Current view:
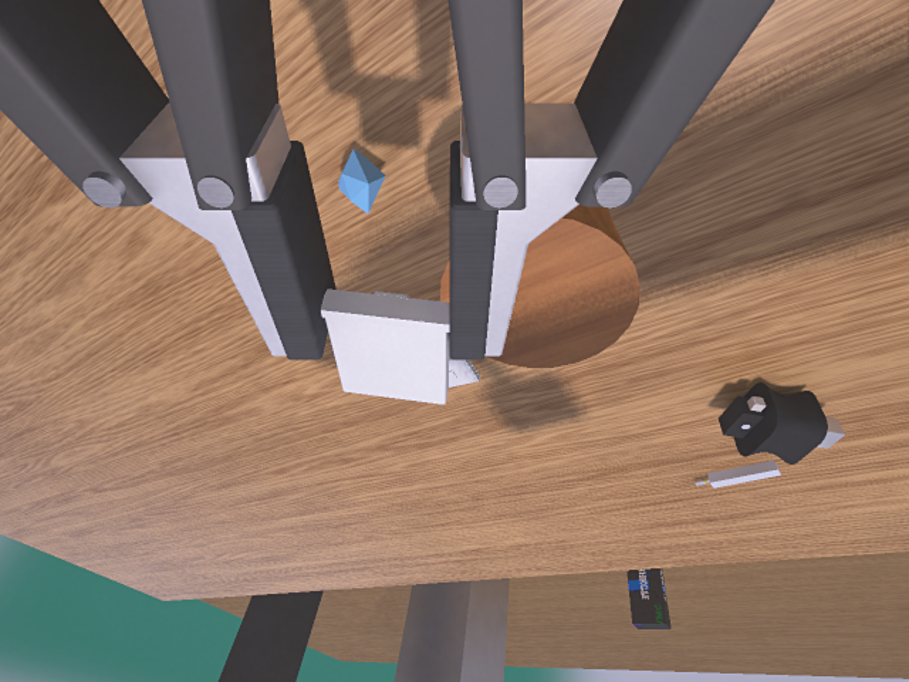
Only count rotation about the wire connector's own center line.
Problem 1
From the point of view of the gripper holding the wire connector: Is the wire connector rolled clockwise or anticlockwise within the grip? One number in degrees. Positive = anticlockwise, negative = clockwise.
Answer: -9
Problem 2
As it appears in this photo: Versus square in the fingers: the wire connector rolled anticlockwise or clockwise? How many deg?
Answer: clockwise, 9 degrees
